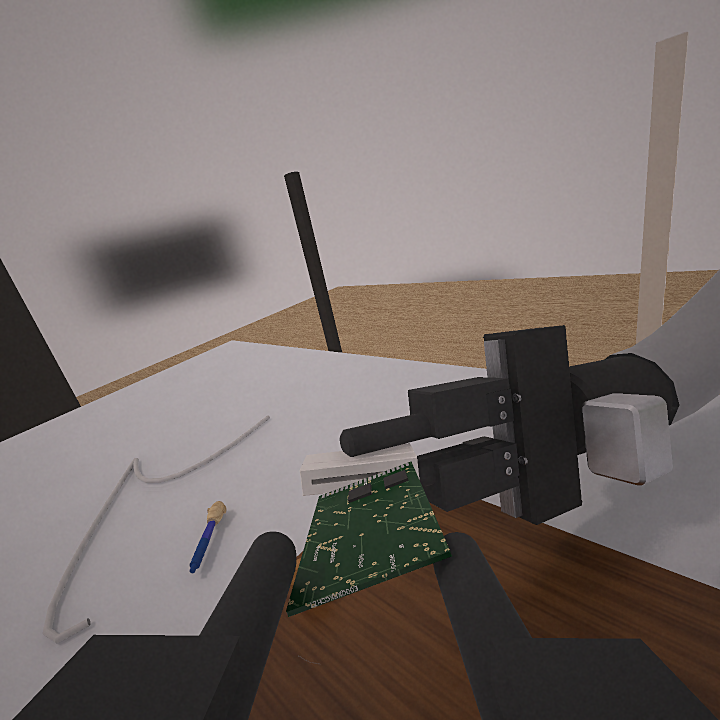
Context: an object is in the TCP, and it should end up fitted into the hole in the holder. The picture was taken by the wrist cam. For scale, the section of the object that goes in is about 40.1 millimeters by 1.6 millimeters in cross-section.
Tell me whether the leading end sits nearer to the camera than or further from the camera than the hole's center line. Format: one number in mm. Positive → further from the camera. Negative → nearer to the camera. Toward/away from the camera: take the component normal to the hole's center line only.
-0.1
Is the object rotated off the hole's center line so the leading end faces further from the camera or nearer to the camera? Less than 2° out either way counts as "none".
none
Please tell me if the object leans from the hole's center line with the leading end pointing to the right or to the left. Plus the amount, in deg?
Right, 1°
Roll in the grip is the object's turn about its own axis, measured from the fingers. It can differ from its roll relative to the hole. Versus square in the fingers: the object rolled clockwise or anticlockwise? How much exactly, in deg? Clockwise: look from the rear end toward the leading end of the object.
Anticlockwise, 21°
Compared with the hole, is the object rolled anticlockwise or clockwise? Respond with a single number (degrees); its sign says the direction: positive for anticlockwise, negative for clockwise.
+14
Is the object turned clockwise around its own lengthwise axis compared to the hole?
No
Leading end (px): (365, 480)
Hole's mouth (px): (359, 476)
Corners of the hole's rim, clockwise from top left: (311, 479), (407, 468), (408, 473), (311, 484)
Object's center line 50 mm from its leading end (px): (367, 543)
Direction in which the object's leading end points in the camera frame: [0.01, -0.03, 1.00]
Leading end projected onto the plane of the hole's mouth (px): (365, 476)
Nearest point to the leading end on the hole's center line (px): (359, 480)
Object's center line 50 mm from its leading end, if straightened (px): (369, 544)
